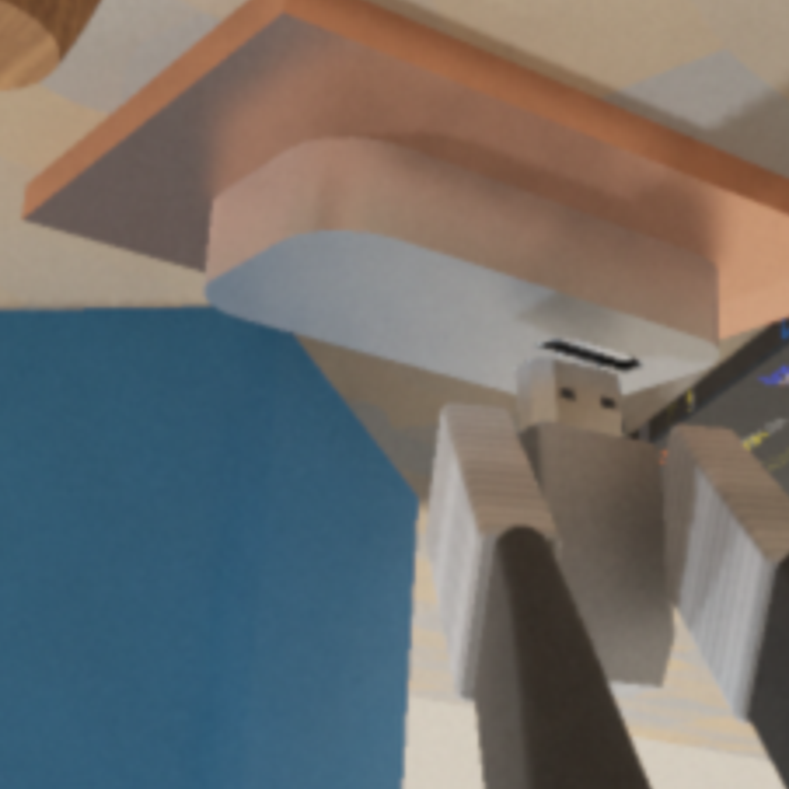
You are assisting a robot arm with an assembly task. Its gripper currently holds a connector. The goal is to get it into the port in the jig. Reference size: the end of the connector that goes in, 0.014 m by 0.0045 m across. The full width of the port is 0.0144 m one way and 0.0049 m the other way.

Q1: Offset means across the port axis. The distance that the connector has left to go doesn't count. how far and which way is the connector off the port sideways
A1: 2.5 mm left

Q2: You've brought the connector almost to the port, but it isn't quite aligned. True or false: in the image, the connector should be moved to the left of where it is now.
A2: False

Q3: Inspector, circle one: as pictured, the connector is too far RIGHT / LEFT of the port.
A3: Left

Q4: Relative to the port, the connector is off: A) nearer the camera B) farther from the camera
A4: A

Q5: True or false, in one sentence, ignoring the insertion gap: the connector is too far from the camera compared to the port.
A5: False, it is not too far from the camera.

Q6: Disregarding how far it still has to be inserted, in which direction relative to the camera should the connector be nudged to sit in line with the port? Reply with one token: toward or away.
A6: away

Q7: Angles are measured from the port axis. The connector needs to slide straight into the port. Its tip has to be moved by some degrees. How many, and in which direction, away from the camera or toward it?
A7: 3 degrees, toward the camera.

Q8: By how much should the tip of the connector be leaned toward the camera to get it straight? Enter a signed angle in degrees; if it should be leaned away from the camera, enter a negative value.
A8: 3°

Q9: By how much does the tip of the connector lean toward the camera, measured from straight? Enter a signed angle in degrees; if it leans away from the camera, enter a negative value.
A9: -3°

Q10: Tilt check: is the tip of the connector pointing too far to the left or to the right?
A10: left

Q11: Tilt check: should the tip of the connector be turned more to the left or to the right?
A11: right
